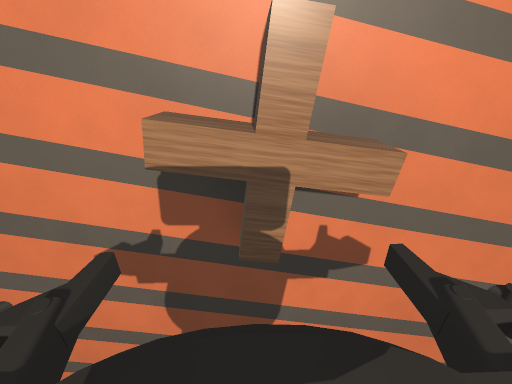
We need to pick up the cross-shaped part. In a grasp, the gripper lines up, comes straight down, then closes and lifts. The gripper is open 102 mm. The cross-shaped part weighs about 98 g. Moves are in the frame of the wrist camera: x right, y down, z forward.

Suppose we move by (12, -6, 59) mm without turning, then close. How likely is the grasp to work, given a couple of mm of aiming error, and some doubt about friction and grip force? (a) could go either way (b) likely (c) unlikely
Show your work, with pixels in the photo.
Open fingertips: (192, 224) and (352, 219)
Their height above the table: 12 mm
Way in: clear.
The fingers overlap it by 19 mm from their tips.
Width at the pads: 24 mm
Once gripped, the pads press on it head-on.
Weight: about 98 g
Center of mass: (273, 152), 47 mm horizontally from the middle of where it's gripped
The pads can hold that.
Answer: b

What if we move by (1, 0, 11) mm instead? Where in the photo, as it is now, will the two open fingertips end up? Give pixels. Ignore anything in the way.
(136, 254) and (374, 247)

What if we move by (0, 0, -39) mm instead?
(1, 322) and (492, 306)
